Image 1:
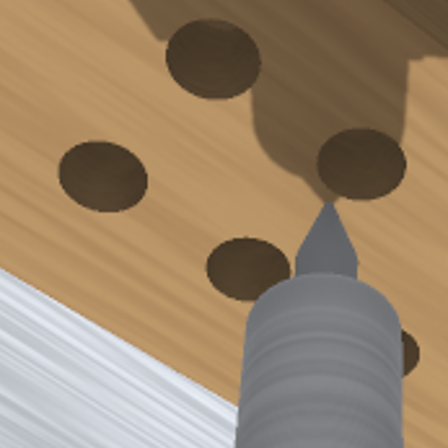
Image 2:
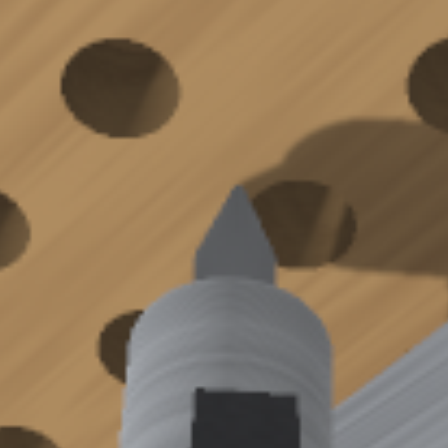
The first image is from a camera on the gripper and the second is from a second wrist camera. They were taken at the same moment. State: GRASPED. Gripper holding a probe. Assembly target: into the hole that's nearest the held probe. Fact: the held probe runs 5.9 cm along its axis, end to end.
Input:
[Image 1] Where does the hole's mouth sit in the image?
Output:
(361, 165)

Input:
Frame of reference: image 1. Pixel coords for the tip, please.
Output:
(328, 204)

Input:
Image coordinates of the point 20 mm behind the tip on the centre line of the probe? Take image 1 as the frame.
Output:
(323, 340)

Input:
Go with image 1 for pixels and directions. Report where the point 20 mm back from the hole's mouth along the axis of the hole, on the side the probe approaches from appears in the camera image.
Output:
(357, 304)

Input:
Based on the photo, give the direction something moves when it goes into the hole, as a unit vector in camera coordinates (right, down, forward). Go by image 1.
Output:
[-0.01, -0.71, 0.70]

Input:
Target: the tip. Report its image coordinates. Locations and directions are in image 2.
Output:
(238, 189)

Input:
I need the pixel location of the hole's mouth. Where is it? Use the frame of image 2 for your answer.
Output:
(299, 225)

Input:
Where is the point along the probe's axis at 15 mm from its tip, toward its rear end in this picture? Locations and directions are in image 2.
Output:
(232, 317)

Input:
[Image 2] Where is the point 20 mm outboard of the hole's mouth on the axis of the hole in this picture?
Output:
(290, 399)

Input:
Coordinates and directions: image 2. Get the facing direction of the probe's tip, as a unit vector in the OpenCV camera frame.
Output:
[-0.01, -0.69, 0.72]

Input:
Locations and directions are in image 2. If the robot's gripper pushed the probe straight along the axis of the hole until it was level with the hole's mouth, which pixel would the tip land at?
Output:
(238, 188)

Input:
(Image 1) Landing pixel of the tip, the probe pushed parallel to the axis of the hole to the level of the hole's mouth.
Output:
(329, 203)

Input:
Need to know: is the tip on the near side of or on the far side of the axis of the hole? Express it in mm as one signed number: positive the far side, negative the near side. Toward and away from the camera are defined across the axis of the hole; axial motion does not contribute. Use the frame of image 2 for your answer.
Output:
-3

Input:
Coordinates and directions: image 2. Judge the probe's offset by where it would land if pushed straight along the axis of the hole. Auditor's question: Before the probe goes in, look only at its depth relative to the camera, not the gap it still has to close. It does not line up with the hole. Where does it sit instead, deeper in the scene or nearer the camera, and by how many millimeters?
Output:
Nearer the camera, 3 mm

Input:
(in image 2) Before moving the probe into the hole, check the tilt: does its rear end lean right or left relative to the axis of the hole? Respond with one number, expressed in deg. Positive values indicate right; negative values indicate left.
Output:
2

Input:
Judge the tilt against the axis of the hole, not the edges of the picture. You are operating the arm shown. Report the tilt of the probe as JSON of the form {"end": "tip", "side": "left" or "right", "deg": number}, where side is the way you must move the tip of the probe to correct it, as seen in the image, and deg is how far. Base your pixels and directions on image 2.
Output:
{"end": "tip", "side": "right", "deg": 2}
